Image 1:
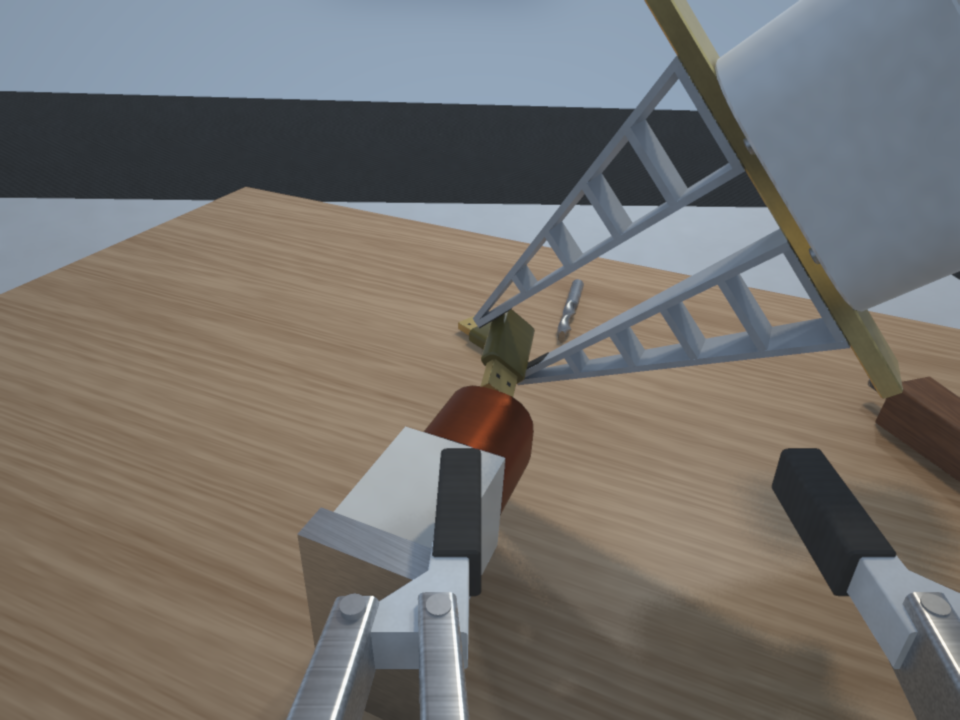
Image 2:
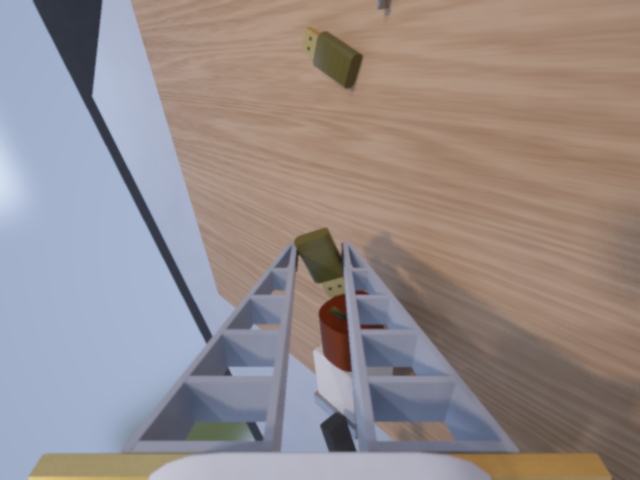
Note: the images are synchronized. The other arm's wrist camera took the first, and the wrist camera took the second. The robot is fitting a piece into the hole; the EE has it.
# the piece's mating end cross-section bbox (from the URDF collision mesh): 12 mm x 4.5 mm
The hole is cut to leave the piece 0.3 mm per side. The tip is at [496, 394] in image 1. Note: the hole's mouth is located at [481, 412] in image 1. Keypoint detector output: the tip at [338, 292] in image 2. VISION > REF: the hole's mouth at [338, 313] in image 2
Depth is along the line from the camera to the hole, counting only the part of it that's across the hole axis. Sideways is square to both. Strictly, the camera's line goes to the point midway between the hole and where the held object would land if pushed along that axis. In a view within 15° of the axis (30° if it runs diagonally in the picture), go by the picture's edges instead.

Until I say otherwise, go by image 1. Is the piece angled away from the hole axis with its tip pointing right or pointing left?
Right

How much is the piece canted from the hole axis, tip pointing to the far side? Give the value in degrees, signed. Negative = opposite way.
8

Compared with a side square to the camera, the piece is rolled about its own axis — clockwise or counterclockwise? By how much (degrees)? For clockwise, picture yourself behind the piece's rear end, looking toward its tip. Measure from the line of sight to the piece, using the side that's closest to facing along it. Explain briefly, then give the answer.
Across its tip, its midline runs from [483, 384] to [508, 403]
Square to the camera, that would run from [479, 390] to [512, 398]
So it's rolled about 34° counterclockwise
Answer: 34° counterclockwise

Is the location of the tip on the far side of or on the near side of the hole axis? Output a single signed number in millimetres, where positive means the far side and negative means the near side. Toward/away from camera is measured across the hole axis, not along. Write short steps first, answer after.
Image 1: tip at [496, 394], hole at [481, 412]
Image 2: tip at [338, 292], hole at [338, 313]
Let g be the gap along the axis, d the offset away from image 1's camera, and s the offset to the right in image 1
s ≈ 0.6 mm
In image 1 it looks 8.3 mm out along the axis: 0.67 g - 0.74 d = 8.3
In image 2 it looks 10.9 mm out along the axis: 0.74 g + 0.62 d - 0.26 s = 10.9
Solving: g = 13.8 mm, d = 1.3 mm
Answer: 1.3

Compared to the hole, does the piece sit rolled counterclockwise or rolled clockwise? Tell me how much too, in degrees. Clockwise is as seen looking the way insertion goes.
43° counterclockwise

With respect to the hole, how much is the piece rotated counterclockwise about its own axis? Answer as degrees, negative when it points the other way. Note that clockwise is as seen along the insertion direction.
43
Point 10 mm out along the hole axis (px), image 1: [492, 396]
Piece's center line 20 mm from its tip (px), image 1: [506, 354]
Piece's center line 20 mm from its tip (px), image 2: [324, 264]
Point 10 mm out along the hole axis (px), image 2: [337, 299]
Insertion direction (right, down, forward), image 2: [0.08, 0.85, 0.51]
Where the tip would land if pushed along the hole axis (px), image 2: [340, 312]
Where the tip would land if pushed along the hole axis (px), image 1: [481, 416]

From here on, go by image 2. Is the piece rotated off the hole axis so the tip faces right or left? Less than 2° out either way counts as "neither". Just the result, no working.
Right

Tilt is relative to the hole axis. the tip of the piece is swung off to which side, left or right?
right
